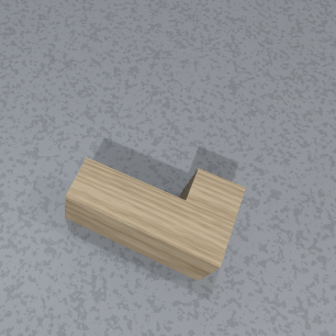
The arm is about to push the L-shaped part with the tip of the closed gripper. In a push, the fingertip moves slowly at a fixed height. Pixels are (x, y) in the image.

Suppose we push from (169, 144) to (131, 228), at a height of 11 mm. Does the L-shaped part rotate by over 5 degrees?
Yes
